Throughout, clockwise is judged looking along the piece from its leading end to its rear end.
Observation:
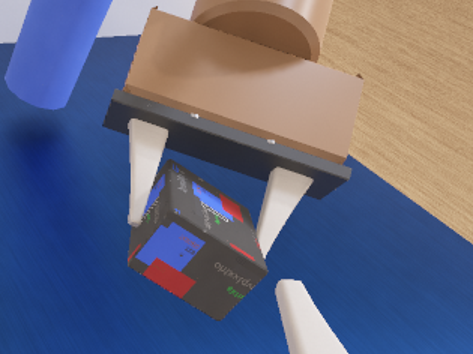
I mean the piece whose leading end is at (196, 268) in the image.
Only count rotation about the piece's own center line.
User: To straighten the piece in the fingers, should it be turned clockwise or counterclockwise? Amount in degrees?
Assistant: counterclockwise, 14 degrees
